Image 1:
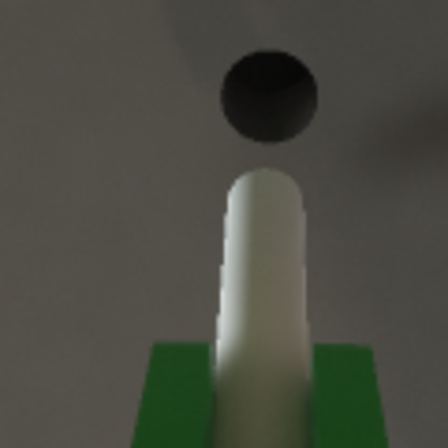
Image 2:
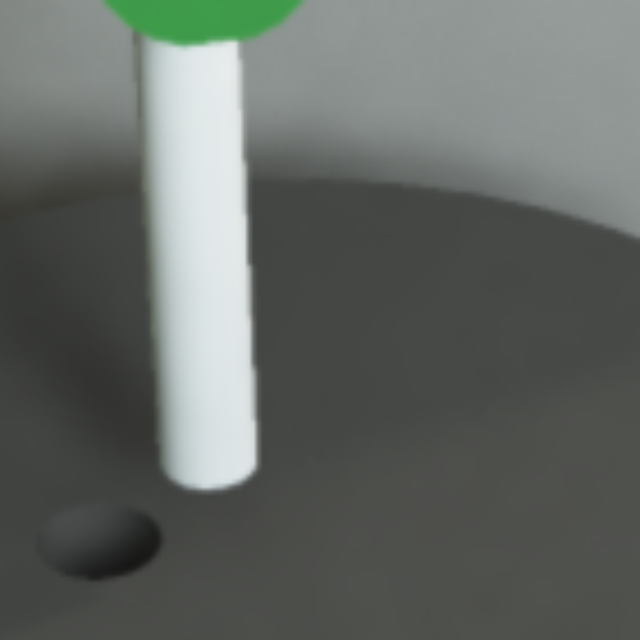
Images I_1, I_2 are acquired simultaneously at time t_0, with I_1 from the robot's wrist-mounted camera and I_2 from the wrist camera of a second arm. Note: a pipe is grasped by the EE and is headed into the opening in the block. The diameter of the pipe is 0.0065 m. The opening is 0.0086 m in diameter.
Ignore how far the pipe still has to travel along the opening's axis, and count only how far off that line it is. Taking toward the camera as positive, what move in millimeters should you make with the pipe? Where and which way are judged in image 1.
8 mm
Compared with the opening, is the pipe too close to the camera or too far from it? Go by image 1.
Too far
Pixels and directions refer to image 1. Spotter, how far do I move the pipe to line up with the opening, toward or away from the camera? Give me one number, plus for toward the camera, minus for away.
+8 mm
